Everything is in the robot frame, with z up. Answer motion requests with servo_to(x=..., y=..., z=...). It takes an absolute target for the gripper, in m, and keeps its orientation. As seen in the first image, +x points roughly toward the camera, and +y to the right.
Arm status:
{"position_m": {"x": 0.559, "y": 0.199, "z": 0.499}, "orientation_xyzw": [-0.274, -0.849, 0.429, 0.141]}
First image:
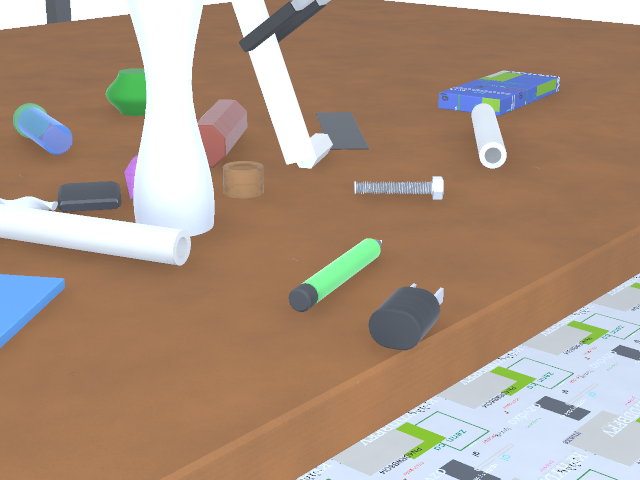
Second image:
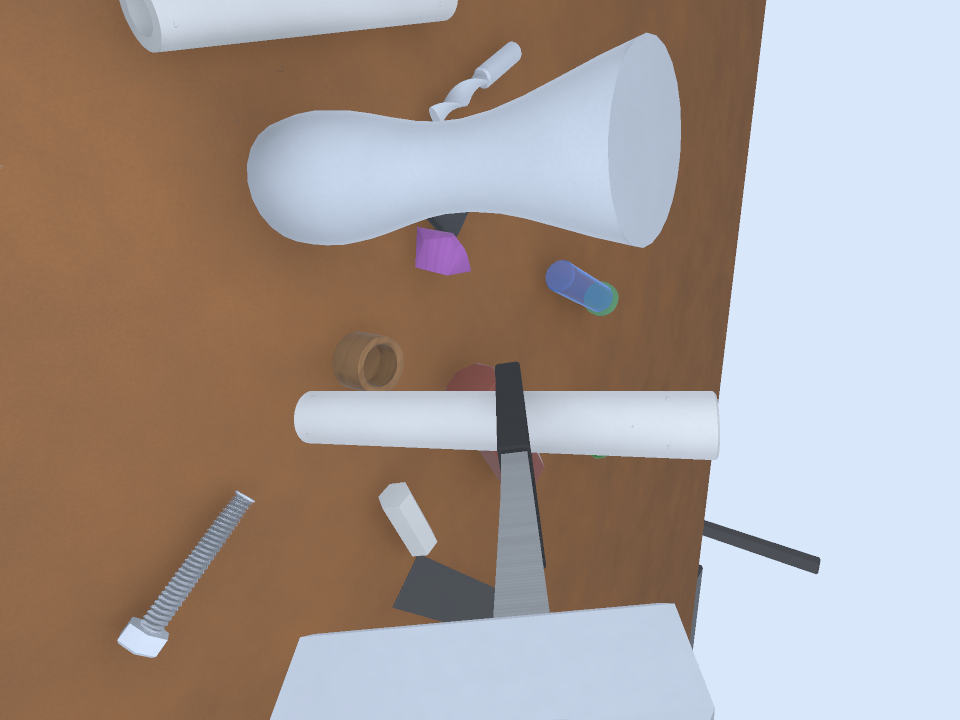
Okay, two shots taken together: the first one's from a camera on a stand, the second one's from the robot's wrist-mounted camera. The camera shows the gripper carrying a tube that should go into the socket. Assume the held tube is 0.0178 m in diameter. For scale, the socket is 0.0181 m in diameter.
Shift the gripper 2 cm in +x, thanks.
servo_to(x=0.579, y=0.199, z=0.499)
